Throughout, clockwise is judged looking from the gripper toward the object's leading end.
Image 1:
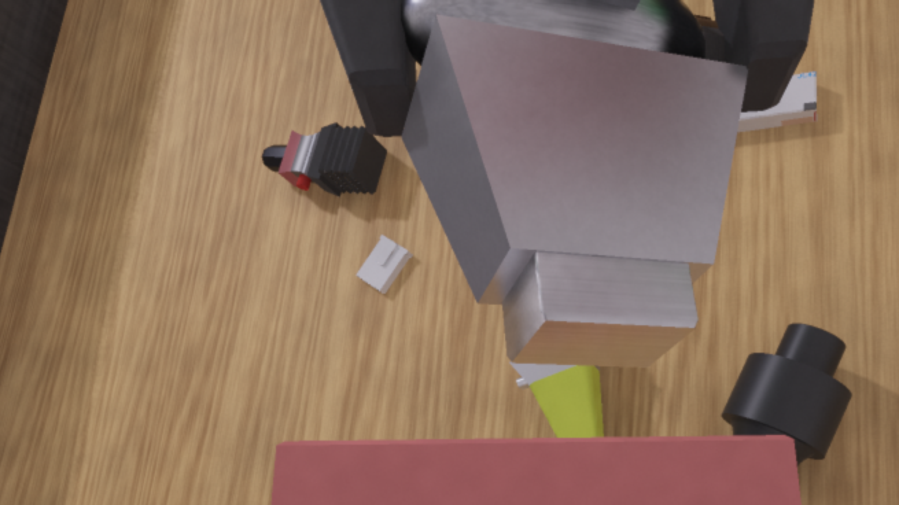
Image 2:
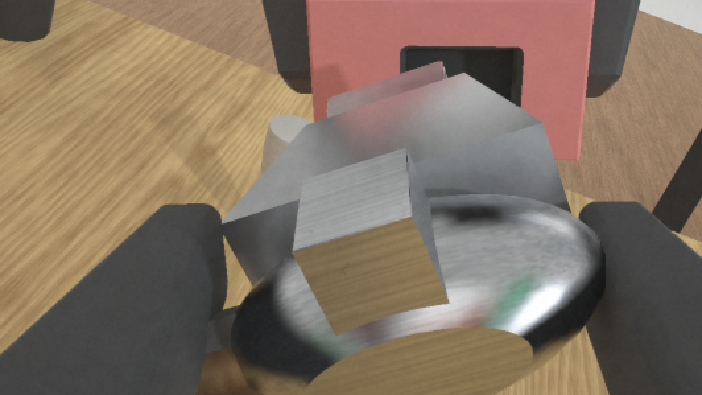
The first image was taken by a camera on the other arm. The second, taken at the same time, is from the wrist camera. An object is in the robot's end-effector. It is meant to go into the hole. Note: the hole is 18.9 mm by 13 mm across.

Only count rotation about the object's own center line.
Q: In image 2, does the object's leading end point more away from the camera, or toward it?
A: Away
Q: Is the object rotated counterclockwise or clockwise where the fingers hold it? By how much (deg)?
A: Counterclockwise, 19°
